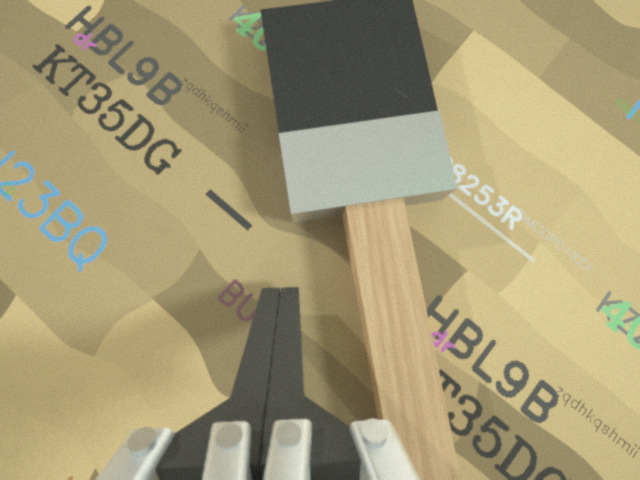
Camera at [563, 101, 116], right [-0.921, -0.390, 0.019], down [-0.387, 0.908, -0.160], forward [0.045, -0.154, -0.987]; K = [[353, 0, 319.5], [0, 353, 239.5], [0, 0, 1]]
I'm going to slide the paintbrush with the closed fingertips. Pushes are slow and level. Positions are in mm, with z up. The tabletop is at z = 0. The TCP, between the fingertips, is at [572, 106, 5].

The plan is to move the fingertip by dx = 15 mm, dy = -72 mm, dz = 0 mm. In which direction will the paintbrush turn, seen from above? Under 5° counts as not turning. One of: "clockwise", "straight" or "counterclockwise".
clockwise

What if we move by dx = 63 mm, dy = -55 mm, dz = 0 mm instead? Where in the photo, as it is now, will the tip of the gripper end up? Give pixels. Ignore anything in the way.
[177, 76]
